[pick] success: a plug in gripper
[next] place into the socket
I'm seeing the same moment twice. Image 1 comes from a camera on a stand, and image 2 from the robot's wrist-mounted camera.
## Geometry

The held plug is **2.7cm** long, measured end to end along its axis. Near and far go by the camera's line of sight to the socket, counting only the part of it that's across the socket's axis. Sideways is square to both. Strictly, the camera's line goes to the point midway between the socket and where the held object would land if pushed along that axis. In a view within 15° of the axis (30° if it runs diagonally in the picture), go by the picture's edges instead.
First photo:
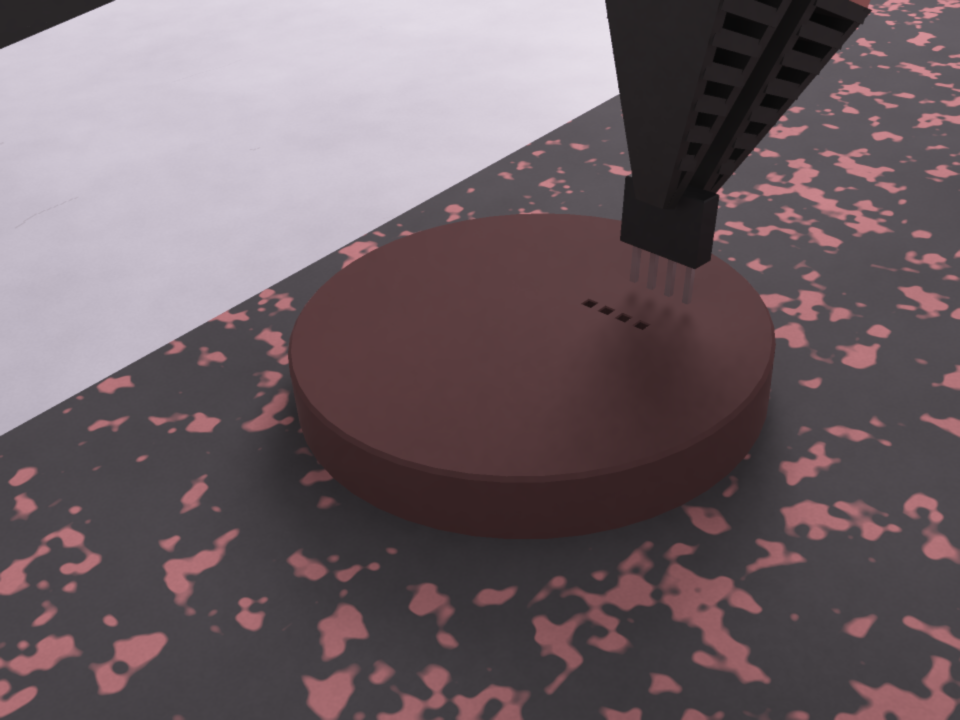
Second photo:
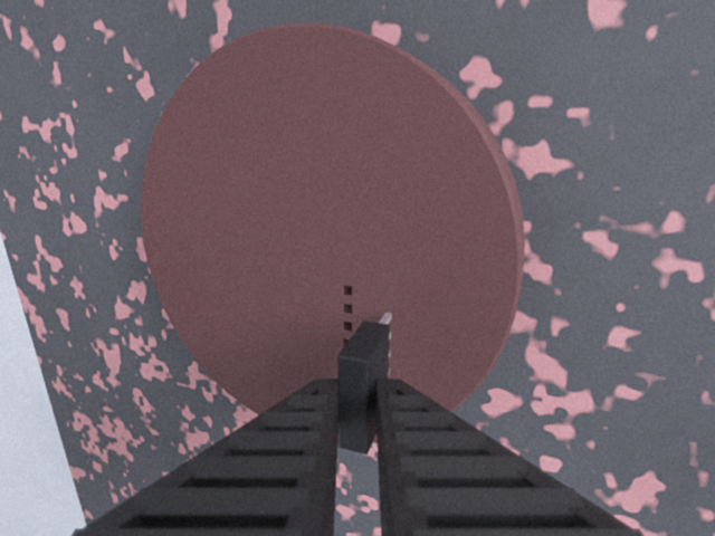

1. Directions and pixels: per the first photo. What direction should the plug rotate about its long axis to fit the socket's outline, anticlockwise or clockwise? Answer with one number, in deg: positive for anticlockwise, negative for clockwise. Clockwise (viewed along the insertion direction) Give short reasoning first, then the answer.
Across its tip, its midline runs from (631, 279) to (689, 303)
Matched to the socket, that would run from (631, 279) to (689, 303)
So it's rolled about 0°
=> 0
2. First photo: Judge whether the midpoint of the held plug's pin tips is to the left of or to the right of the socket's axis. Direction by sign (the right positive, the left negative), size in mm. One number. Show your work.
Tip at (659, 291), socket at (615, 313)
Gap along the axis ≈ 2.0 mm
Pushed straight in, it lands at (659, 298)
Its miss has a component of 43.8 px to the right
Scale that way ≈ 4.26 px/mm
Offset = 43.8 / 4.26 = 10.3 mm
=> 10.3
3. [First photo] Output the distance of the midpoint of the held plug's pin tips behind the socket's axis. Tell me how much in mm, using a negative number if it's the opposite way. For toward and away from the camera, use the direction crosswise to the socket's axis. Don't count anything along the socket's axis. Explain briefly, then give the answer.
The first photo: tip at (659, 291), socket at (615, 313)
The second photo: tip at (387, 343), socket at (347, 318)
Let g be the gap along the axis, d the offset away from the first photo's camera, and s the offset to the right in the first photo
s ≈ 10.3 mm
In the first photo it looks 5.5 mm out along the axis: 0.85 g + 0.53 d - 0.01 s = 5.5
In the second photo it looks -3.3 mm out along the axis: 0.55 g - 0.82 d + 0.17 s = -3.3
Solving: g = 1.9 mm, d = 7.5 mm
=> 7.5
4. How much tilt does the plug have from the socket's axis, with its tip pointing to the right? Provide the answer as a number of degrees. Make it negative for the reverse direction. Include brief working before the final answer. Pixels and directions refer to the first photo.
Tip at (659, 291)
20 mm back along its center line: (668, 214)
If it were straight, that would be at (663, 215)
The difference has a component of 5.1 px to the right
At about 4.45 px/mm, that's 5.1 / 4.45 = 1.1 mm
Its tail end leans asin(1.1 / 20) = 3° that way, so its tip points to the left
=> -3
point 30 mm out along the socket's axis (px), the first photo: (617, 197)
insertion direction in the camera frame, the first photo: [0.06, 0.82, 0.57]
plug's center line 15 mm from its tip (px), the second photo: (370, 374)
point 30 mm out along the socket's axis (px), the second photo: (286, 374)
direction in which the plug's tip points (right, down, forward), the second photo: [0.32, -0.29, 0.90]
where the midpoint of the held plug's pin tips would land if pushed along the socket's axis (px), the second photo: (390, 340)
